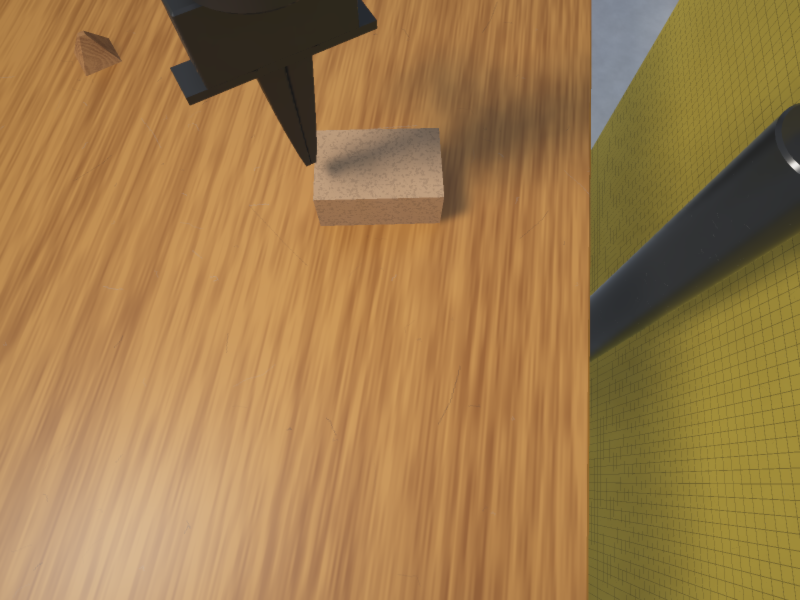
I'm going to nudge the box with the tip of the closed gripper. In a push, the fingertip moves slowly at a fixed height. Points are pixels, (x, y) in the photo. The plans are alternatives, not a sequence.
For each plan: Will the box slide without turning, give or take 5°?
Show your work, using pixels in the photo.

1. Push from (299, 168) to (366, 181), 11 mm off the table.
Center of mass: (378, 177)
The line of the push goes through the center of mass.
That leaves almost no lever to turn it.
Answer: Yes

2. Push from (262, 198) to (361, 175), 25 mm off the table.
Center of mass: (378, 177)
Looking along the push, its line passes 1 mm left of the center of mass.
That leaves almost no lever to turn it.
Answer: Yes
